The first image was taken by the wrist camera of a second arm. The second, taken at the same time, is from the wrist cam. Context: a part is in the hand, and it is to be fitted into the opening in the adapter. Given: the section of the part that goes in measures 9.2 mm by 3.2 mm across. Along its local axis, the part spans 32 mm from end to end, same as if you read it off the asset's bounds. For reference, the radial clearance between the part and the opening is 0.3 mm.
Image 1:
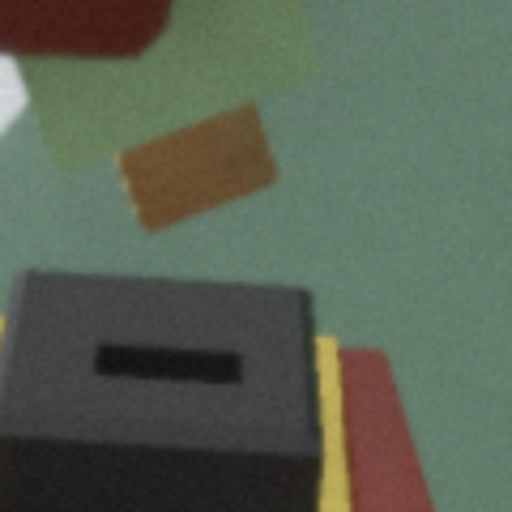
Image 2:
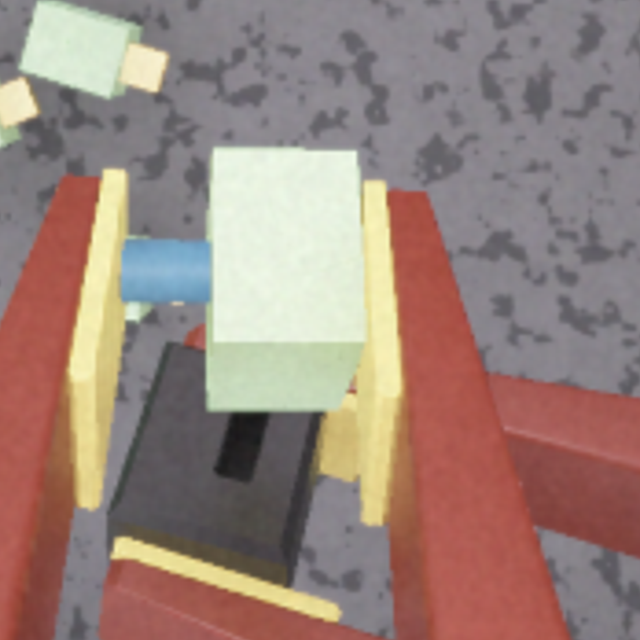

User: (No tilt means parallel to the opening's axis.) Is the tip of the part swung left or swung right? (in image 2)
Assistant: It's swung left.
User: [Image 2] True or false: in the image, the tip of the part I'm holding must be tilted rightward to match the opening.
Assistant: True
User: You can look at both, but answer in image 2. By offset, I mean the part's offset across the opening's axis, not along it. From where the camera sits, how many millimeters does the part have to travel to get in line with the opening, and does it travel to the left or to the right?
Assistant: 1.6 mm, to the left
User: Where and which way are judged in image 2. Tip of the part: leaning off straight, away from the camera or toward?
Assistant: Away
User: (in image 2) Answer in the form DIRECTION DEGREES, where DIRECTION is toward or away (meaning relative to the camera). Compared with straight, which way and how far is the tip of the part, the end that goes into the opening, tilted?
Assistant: away 20
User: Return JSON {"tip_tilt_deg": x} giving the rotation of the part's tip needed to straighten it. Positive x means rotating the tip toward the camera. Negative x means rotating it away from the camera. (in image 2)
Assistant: {"tip_tilt_deg": 20}
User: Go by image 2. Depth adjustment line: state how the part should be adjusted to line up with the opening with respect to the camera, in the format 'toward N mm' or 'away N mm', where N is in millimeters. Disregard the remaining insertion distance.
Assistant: toward 1.5 mm
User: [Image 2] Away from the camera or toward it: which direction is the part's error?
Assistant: Away from the camera.
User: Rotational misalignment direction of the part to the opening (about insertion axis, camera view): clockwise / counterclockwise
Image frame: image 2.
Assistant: counterclockwise
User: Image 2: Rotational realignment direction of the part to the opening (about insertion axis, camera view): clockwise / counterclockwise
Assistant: clockwise
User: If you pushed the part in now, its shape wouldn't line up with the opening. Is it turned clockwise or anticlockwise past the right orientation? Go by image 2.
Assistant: It's turned anticlockwise past it.
